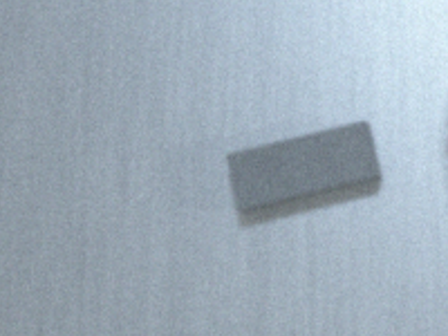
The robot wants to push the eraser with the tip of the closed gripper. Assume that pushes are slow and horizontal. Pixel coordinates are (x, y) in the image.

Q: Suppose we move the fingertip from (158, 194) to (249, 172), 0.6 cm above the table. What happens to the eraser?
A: It slides along with almost no turn.
